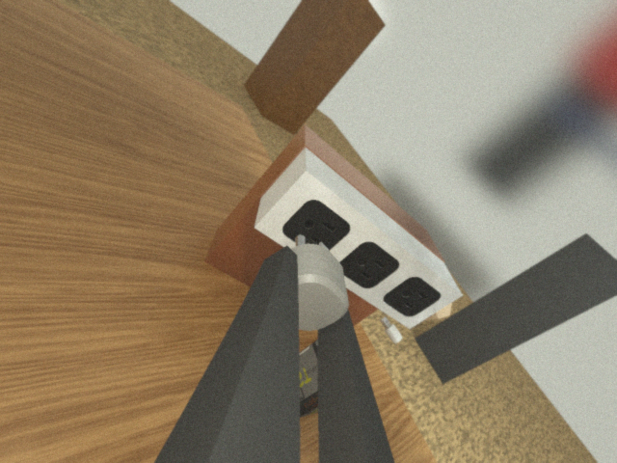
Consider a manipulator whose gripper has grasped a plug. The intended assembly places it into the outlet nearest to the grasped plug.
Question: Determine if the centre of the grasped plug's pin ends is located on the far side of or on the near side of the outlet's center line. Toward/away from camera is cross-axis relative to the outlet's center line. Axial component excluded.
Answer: Near side

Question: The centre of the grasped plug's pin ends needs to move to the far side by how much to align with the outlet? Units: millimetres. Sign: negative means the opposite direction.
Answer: 11.8

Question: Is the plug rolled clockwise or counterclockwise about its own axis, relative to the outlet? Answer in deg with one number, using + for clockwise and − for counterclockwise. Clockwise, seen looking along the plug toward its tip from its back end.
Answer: 12

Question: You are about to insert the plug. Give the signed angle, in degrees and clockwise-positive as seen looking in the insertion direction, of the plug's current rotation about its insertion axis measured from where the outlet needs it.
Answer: +12°
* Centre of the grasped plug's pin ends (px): (307, 245)
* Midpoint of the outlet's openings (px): (316, 229)
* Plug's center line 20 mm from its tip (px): (308, 272)
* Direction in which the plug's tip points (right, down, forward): [-0.02, -0.56, 0.83]
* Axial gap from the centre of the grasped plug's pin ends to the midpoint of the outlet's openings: 31.6 mm
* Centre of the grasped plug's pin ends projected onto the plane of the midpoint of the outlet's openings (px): (306, 213)
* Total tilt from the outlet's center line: 1°
